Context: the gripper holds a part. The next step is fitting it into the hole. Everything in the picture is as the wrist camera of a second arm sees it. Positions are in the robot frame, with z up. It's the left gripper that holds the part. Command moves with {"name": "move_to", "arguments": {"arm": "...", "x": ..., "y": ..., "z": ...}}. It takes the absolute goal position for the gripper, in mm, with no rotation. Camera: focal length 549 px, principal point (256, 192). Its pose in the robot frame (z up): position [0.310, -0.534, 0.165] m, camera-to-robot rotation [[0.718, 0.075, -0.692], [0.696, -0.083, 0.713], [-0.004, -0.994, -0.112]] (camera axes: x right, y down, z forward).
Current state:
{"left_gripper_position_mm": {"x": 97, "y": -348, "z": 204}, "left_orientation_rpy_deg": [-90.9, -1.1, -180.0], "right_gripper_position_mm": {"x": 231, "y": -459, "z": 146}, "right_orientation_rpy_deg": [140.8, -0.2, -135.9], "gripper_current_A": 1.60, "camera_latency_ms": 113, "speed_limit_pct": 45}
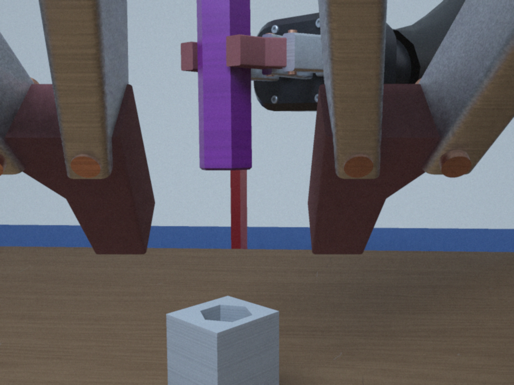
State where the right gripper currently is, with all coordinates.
{"x": 231, "y": -459, "z": 146}

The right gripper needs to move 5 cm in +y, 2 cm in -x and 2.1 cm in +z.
{"name": "move_to", "arguments": {"arm": "right", "x": 211, "y": -409, "z": 167}}
